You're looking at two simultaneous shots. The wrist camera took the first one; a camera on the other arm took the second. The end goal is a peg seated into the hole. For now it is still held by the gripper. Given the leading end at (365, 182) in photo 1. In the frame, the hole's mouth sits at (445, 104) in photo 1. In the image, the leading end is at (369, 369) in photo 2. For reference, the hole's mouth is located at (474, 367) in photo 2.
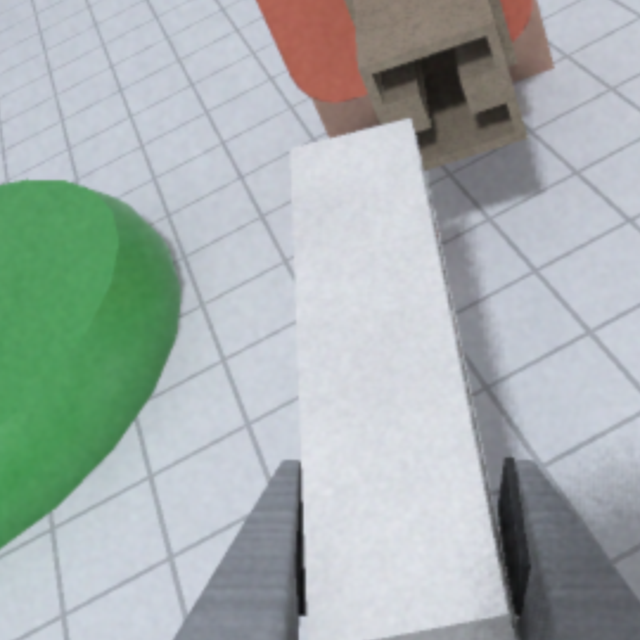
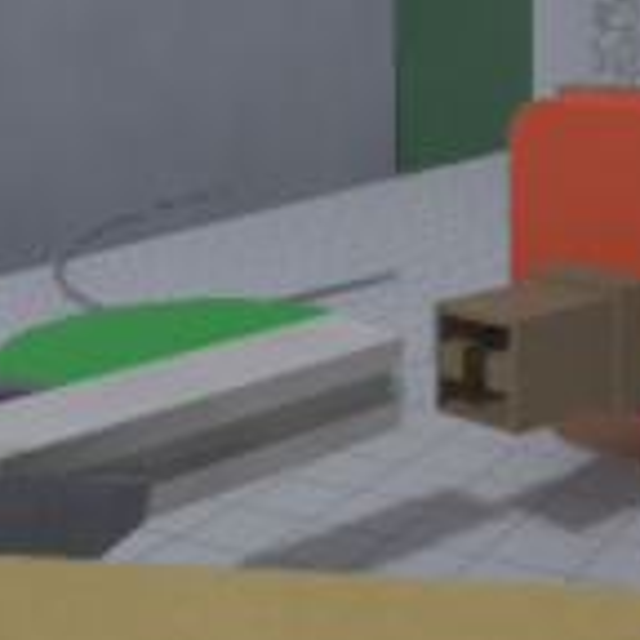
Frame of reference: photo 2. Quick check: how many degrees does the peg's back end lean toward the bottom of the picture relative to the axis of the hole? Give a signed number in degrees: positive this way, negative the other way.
2
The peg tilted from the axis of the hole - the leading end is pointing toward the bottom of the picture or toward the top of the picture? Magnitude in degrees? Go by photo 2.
Up, 2°
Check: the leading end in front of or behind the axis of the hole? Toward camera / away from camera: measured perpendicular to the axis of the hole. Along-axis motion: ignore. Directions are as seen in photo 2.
Behind
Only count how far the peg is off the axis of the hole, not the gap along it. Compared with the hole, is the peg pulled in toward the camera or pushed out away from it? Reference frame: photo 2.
Pushed out
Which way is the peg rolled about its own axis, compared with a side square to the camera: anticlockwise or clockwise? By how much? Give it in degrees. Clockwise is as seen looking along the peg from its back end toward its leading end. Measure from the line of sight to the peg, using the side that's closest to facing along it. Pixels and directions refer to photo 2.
Clockwise, 28°
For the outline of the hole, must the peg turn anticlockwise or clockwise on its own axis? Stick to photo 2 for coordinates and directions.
Anticlockwise
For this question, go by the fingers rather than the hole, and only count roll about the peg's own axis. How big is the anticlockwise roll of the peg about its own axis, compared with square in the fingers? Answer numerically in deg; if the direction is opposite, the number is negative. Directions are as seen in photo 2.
14
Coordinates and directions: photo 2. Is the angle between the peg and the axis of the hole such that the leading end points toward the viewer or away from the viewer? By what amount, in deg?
Away, 1°
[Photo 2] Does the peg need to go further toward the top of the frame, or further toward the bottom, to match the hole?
Further toward the bottom
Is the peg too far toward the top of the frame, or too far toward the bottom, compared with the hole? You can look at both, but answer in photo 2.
Too far toward the top
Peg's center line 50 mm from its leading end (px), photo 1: (395, 426)
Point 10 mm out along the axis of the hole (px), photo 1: (451, 137)
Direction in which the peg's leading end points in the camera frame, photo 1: [-0.07, -0.68, 0.73]
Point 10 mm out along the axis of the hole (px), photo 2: (436, 378)
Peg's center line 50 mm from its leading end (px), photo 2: (151, 438)
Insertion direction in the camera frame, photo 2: [0.75, -0.19, 0.64]
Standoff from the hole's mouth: 14.2 mm
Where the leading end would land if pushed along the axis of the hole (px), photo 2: (422, 355)
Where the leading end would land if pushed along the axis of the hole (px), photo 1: (361, 133)
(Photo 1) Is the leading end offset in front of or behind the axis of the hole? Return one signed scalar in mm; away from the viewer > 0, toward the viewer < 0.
3.3
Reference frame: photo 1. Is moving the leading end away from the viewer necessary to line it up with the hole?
No
